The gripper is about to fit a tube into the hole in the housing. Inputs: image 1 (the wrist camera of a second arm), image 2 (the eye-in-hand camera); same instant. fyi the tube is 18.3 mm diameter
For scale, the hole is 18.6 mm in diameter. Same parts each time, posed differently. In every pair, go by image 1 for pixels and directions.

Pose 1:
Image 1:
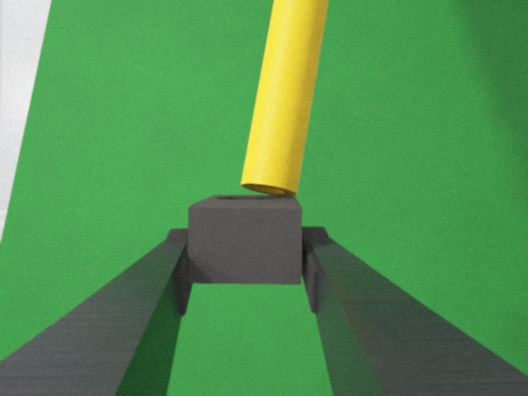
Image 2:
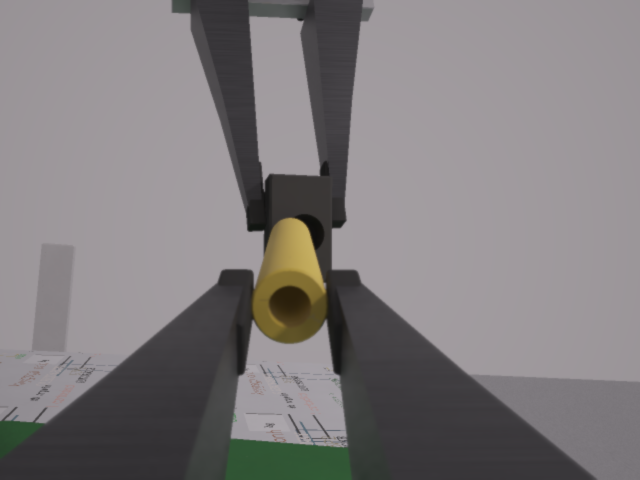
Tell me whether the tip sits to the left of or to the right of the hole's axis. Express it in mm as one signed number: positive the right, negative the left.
8

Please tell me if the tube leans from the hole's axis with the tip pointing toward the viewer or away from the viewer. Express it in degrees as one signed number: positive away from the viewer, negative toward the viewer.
-12

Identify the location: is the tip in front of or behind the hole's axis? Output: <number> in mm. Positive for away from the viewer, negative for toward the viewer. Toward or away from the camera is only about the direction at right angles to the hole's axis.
2
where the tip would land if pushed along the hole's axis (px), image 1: x=268, y=197

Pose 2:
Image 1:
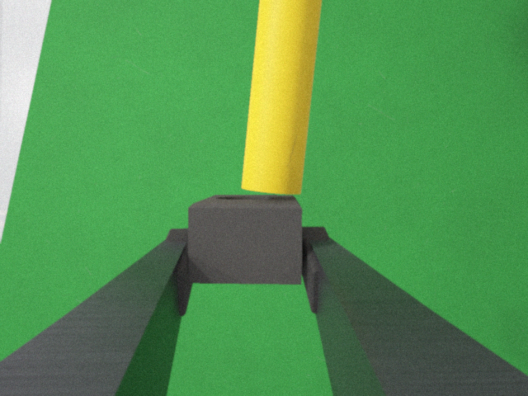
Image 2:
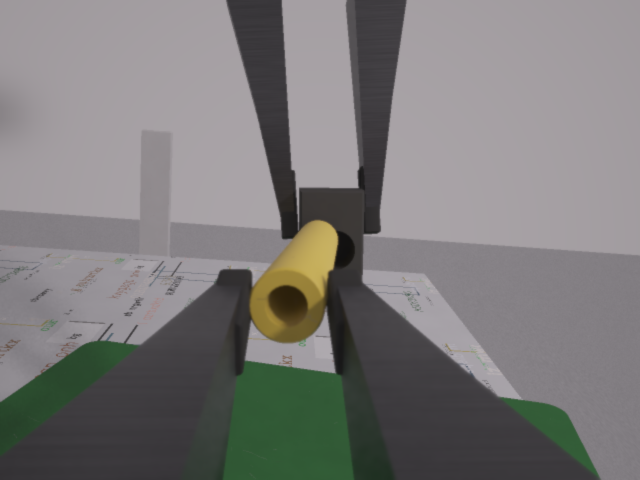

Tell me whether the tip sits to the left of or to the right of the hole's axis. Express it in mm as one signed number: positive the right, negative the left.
8

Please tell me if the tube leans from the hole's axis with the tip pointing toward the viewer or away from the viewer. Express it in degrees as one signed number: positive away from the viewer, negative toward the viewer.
2

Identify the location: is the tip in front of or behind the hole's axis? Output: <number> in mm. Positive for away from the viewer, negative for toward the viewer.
-5
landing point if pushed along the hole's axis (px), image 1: x=271, y=199

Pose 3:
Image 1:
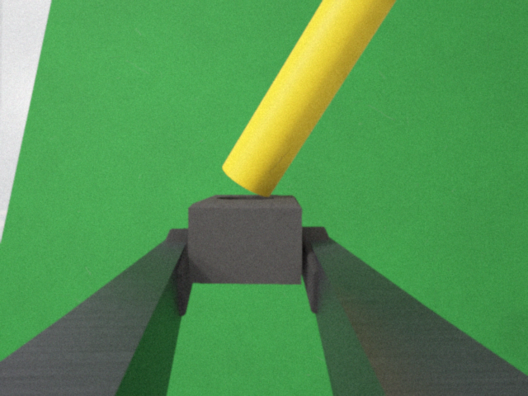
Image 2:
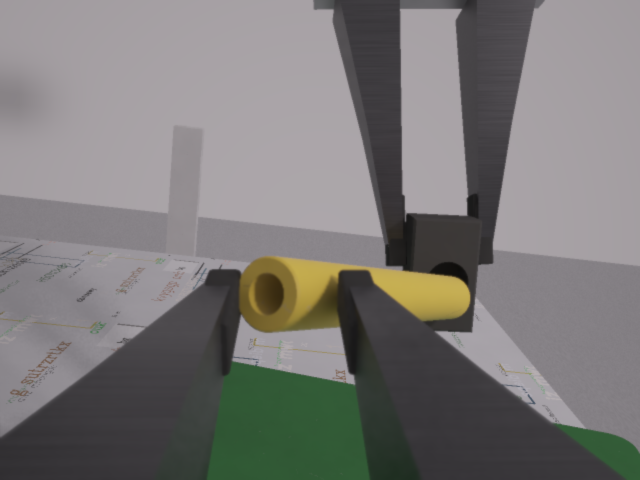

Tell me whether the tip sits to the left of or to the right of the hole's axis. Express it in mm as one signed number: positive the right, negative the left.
0

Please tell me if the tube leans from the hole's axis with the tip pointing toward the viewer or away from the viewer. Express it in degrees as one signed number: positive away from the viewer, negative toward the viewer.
15

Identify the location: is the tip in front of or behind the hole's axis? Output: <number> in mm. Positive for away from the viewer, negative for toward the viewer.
5
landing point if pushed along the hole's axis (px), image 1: x=246, y=197

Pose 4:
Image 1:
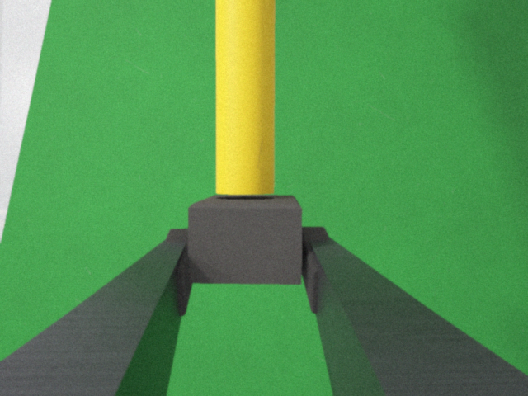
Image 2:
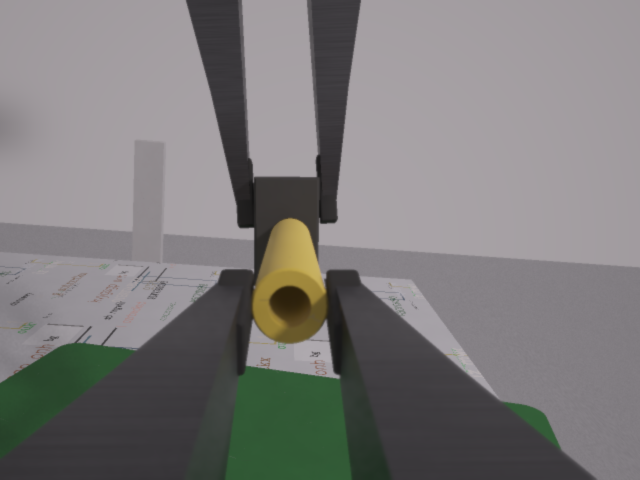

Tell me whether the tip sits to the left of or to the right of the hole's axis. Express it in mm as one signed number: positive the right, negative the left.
0

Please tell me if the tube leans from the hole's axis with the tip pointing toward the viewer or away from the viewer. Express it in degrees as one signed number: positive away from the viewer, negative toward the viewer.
0

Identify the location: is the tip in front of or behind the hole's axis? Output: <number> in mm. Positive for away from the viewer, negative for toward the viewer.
0
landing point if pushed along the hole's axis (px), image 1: x=245, y=198

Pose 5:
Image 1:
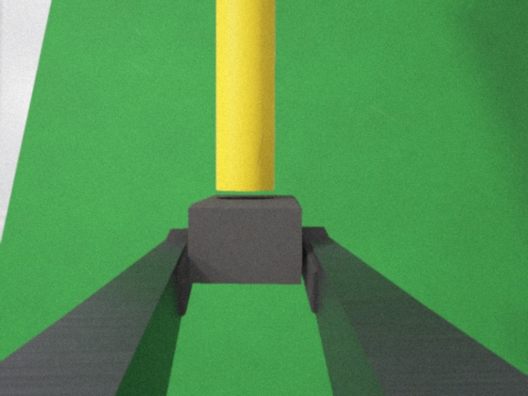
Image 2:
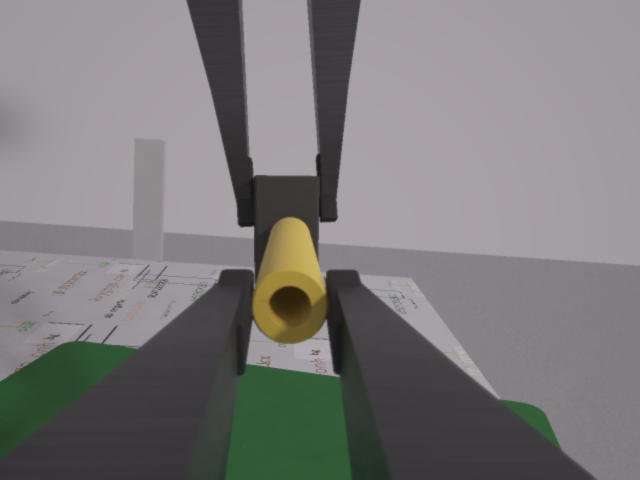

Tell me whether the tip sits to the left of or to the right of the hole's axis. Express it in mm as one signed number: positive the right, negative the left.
0

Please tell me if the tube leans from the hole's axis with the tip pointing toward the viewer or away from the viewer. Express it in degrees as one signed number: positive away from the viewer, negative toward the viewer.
0

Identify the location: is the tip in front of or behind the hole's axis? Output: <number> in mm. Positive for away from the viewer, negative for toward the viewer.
0
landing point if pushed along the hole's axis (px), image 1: x=245, y=198
